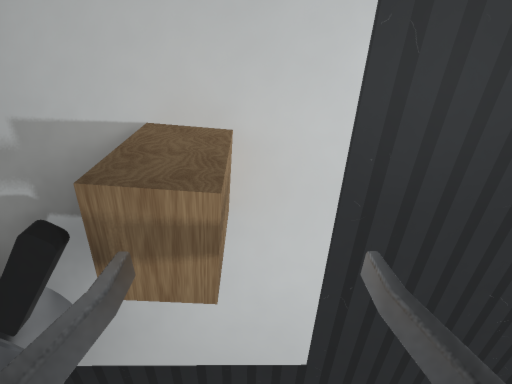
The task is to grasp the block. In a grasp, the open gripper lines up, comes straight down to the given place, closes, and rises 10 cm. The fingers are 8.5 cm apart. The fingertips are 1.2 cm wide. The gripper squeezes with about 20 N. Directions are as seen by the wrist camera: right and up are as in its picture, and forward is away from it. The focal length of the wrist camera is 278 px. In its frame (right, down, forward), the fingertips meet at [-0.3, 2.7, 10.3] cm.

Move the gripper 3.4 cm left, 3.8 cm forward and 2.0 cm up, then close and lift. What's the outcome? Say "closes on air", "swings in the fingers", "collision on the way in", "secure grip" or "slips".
secure grip

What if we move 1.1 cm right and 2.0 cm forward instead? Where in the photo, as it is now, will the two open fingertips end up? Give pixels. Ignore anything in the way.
[178, 252] and [371, 252]

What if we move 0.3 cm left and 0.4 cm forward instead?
[130, 261] and [352, 261]
